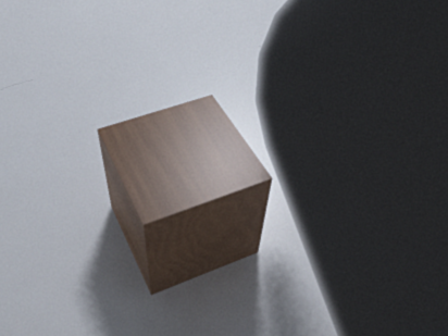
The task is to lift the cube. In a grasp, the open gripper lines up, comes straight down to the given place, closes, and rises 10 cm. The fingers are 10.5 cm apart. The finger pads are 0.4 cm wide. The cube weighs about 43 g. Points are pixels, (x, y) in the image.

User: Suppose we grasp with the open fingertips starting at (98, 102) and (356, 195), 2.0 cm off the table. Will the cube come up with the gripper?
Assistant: No.
